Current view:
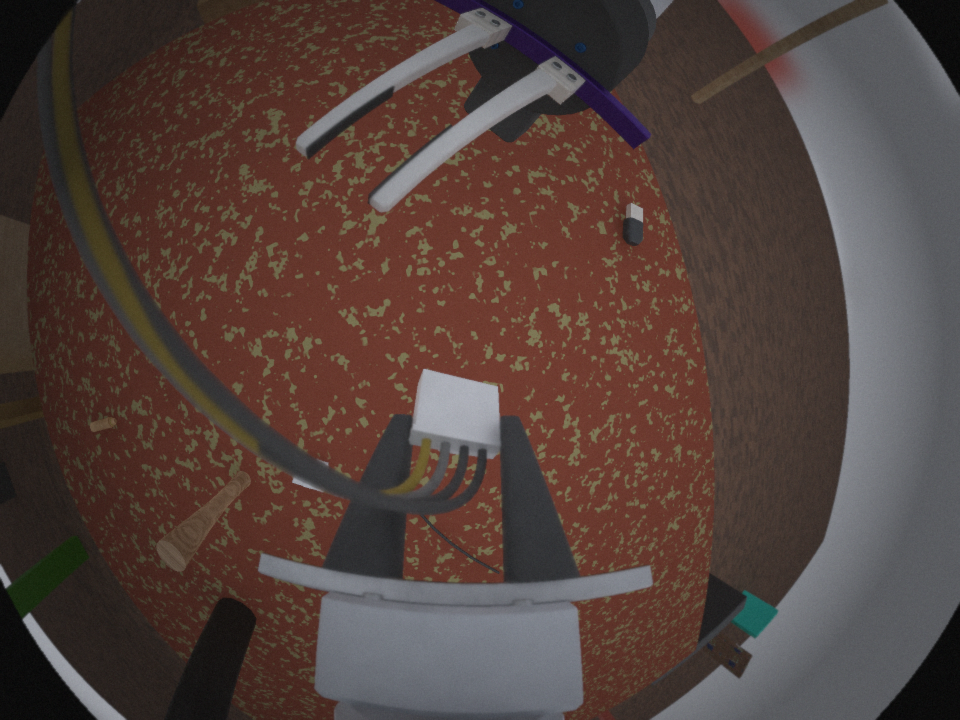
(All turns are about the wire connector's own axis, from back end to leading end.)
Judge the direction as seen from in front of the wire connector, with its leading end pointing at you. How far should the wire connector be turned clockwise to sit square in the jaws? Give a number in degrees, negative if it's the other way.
20
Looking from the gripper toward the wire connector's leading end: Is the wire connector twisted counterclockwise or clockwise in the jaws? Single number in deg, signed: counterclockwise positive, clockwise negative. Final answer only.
-20
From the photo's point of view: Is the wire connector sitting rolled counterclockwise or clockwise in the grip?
clockwise
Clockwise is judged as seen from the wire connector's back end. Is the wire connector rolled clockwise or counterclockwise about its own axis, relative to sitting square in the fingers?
clockwise
